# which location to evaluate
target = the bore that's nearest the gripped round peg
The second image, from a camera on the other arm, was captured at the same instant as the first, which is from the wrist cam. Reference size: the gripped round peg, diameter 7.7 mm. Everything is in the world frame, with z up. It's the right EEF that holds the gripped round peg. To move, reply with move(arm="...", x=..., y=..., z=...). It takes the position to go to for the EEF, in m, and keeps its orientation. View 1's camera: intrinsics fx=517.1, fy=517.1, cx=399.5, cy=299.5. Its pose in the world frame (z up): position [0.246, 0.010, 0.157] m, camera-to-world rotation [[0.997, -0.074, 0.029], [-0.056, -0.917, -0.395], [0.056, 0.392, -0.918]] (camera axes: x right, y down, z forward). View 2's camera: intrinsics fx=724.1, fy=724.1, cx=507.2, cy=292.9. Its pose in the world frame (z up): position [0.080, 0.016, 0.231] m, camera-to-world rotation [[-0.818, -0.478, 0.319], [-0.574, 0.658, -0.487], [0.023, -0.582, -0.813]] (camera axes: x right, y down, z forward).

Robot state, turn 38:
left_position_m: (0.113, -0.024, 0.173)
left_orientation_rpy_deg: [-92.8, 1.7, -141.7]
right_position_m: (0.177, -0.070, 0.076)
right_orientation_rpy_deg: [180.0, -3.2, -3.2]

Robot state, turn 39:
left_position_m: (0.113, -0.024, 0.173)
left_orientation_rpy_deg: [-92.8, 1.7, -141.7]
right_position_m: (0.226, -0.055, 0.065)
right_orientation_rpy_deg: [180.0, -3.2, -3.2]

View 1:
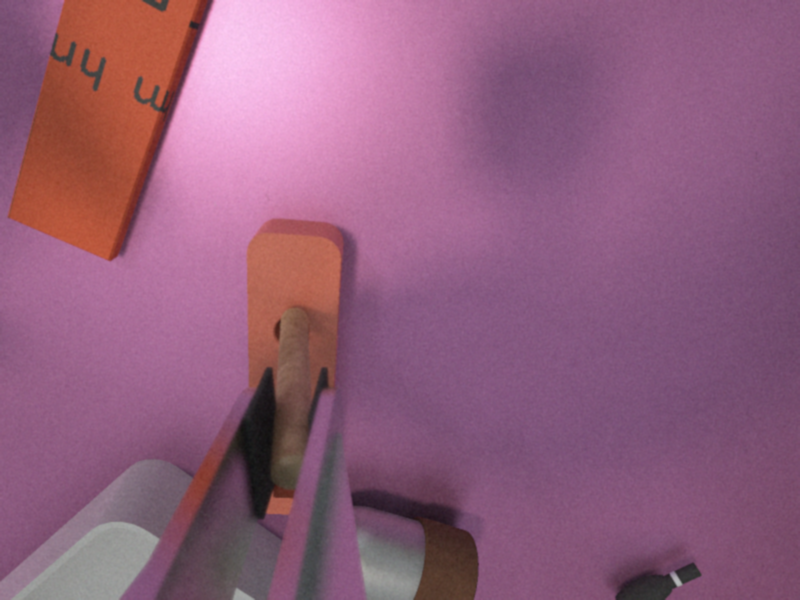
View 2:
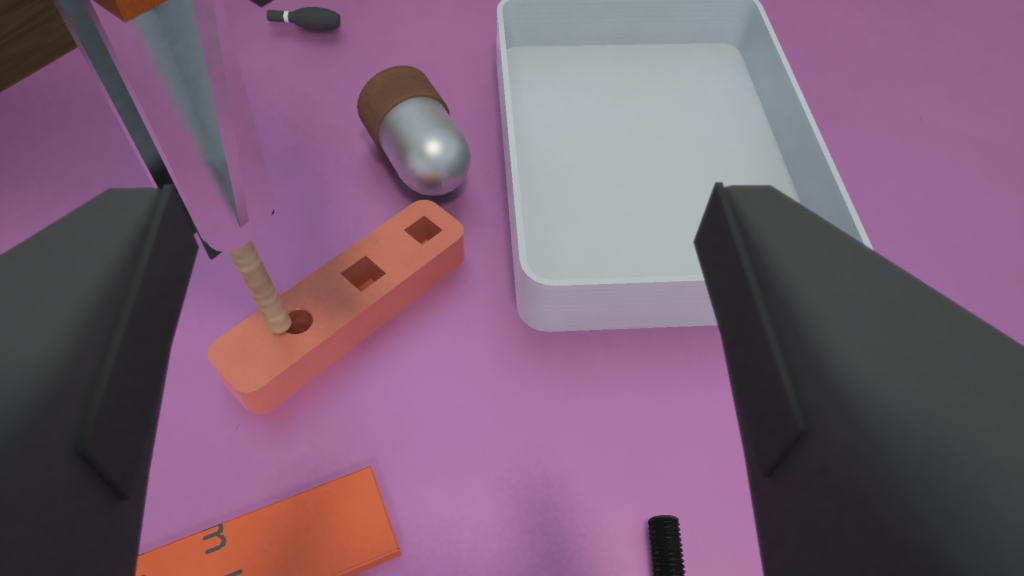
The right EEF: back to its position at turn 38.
move(arm="right", x=0.177, y=-0.070, z=0.076)

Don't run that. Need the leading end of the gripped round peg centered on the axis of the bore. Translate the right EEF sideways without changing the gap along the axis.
move(arm="right", x=0.224, y=-0.060, z=0.065)

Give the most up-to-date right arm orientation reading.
[180.0, -3.2, -3.2]
